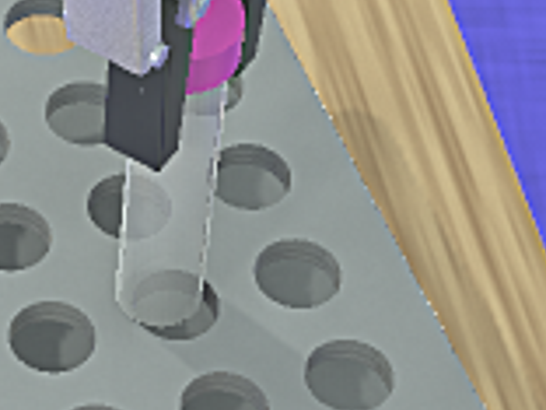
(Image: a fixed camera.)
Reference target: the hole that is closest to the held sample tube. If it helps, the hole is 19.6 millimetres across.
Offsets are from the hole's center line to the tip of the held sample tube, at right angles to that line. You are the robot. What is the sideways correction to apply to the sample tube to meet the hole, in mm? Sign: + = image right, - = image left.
+4.1 mm
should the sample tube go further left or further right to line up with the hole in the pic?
further right
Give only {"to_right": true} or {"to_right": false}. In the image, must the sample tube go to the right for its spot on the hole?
{"to_right": true}
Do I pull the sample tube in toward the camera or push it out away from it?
Pull it in toward the camera, 1.8 mm.
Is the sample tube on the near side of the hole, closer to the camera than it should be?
No
